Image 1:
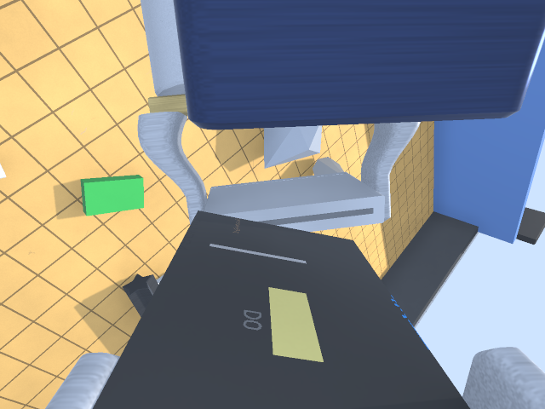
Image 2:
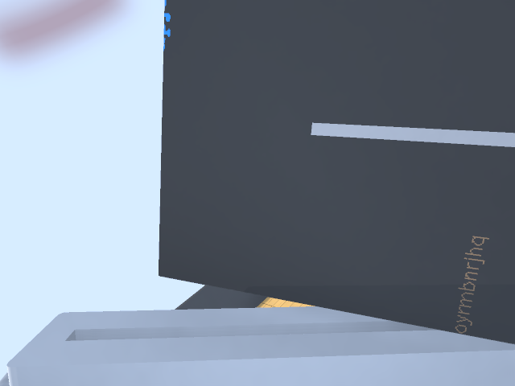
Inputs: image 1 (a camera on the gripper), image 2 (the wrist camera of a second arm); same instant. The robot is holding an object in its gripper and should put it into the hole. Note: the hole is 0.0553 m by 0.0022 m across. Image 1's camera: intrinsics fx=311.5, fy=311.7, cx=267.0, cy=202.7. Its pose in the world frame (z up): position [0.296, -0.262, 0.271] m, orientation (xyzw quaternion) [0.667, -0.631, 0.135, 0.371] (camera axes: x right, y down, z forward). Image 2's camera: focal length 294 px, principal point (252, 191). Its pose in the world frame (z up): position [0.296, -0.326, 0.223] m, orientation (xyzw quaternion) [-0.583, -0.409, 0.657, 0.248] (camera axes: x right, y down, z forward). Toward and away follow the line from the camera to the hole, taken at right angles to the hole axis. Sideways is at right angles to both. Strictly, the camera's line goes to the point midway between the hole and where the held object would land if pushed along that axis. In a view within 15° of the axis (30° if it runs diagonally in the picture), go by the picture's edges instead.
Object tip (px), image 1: (277, 226)
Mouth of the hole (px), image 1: (295, 219)
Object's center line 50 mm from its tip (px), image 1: (294, 328)
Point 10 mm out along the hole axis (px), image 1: (301, 231)
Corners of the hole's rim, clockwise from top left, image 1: (215, 226), (372, 207), (372, 213), (216, 232)
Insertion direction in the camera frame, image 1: [-0.10, -0.31, 0.95]
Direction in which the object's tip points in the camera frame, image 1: [-0.03, -0.31, 0.95]
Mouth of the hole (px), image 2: (292, 328)
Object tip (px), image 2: (343, 310)
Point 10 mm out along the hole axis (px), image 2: (295, 254)
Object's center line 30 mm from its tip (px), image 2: (373, 72)
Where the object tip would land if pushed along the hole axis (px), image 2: (342, 323)
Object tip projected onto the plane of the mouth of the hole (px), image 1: (276, 224)

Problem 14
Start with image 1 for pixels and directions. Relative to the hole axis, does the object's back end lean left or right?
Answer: Left

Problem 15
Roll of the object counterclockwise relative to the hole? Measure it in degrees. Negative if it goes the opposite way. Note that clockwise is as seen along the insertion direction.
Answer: -17.5

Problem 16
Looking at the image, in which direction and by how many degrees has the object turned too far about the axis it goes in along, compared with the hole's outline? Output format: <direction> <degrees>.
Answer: clockwise 17.5
